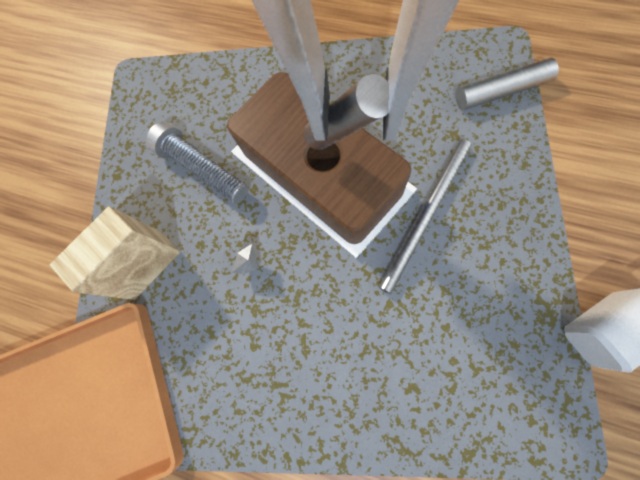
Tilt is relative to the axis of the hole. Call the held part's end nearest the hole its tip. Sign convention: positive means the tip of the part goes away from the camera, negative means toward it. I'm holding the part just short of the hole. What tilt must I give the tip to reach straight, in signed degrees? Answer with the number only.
-22

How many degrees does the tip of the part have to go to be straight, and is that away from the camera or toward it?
22°, toward the camera

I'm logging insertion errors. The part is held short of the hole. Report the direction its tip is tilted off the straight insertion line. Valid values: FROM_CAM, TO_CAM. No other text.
FROM_CAM

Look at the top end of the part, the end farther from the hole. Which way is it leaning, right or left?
Right

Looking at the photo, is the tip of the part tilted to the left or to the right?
To the left.

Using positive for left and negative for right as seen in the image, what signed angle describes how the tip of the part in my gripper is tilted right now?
22°

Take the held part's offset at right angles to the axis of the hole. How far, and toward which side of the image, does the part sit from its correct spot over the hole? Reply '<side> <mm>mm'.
left 0.9mm

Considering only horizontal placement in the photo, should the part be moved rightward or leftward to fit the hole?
It should be moved rightward.

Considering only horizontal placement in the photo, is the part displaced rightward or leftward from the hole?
It's displaced leftward.

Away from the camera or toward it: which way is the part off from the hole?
away

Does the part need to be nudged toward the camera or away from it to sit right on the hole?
Toward it
